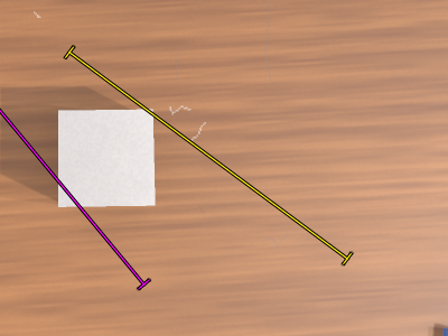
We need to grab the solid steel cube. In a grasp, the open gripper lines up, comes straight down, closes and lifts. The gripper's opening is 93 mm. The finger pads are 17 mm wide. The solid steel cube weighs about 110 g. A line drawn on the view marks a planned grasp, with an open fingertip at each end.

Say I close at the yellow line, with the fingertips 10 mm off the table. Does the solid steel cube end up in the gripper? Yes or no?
No
